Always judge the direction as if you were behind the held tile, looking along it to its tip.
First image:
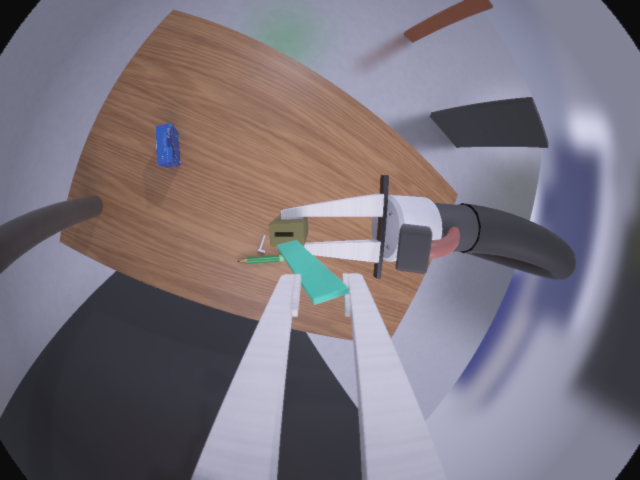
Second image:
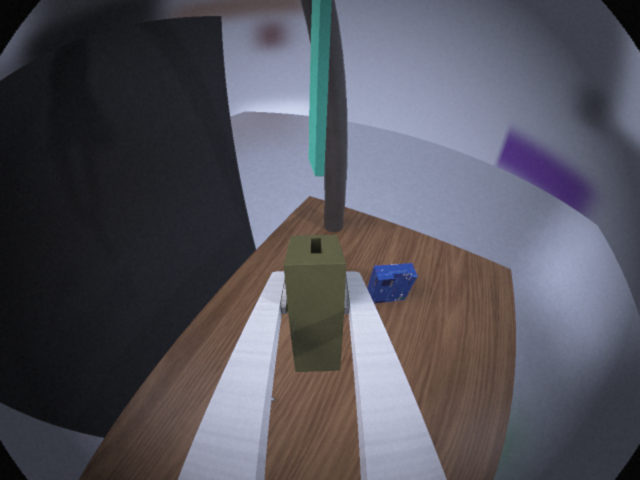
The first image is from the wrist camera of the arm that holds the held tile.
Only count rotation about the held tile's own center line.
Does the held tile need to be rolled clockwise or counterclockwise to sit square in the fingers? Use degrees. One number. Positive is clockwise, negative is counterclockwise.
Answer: 8.3
